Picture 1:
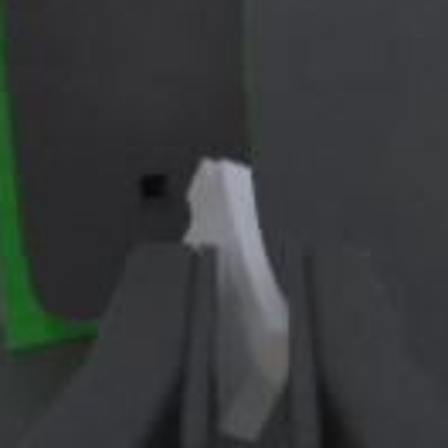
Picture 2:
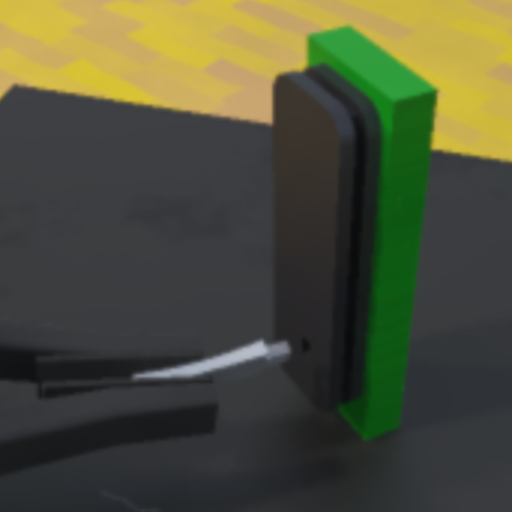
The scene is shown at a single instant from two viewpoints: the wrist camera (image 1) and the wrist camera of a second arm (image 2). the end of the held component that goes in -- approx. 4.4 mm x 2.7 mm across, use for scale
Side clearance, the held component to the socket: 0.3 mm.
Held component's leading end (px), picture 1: (207, 178)
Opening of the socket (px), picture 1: (155, 194)
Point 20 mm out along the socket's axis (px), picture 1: (197, 296)
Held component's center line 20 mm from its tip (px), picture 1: (235, 286)
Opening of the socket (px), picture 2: (305, 348)
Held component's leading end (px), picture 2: (287, 350)
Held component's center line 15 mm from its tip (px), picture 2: (223, 368)
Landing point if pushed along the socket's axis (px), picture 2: (315, 340)
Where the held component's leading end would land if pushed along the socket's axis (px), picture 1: (191, 145)
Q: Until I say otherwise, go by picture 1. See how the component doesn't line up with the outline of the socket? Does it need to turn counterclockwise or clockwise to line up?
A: counterclockwise
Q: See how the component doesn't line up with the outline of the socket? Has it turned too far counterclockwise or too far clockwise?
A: clockwise
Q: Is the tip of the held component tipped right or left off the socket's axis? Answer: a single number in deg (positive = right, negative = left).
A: +5
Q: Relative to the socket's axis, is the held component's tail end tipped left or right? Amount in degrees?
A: 5° left
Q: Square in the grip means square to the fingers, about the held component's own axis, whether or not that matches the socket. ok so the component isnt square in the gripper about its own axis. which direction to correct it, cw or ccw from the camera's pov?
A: ccw
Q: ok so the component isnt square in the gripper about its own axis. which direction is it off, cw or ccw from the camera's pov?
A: cw
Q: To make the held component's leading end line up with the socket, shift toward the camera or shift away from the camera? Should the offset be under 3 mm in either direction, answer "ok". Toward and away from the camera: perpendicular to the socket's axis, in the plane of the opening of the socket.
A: Away
